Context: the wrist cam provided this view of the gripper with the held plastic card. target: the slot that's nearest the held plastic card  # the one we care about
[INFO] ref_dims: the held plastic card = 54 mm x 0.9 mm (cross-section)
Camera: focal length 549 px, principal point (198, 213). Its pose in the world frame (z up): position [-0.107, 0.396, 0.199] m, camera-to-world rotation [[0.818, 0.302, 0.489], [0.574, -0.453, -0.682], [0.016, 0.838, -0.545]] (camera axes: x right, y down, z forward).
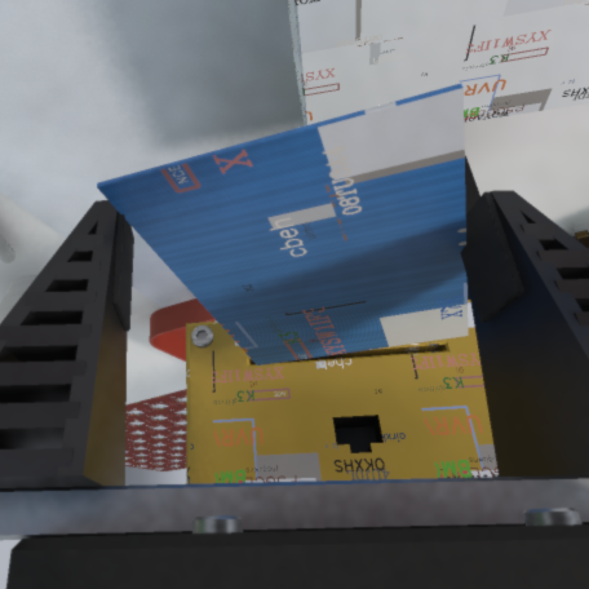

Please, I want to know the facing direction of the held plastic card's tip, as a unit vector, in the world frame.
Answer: [0.84, -0.54, 0.05]

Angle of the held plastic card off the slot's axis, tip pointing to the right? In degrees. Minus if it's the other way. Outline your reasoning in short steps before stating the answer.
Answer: Tip at (356, 350)
50 mm back along its center line: (314, 259)
If it were straight, that would be at (371, 262)
The difference has a component of 56.8 px to the left
At about 5.47 px/mm, that's 56.8 / 5.47 = 10.4 mm
Its tail end leans asin(10.4 / 50) = 12° that way, so its tip points to the right
Answer: 12

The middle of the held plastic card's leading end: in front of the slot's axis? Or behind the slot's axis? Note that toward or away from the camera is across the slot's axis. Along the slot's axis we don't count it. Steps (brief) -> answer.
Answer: Tip at (356, 350), slot at (345, 354)
Gap along the axis ≈ 12.9 mm
Pushed straight in, it lands at (353, 365)
Its miss has a component of 8.9 px toward the viewer
Scale that way ≈ 3.44 px/mm
Offset = 8.9 / 3.44 = 2.6 mm
Answer: in front

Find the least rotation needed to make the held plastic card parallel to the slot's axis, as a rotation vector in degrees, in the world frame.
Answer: [2, 2, -12]

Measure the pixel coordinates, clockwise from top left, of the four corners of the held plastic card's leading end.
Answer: (262, 362), (461, 333), (462, 336), (262, 365)

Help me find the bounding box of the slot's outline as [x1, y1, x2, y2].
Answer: [250, 343, 445, 364]

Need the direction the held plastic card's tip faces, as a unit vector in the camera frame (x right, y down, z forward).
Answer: [0.38, 0.54, 0.75]

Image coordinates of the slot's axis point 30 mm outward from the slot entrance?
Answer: (350, 313)
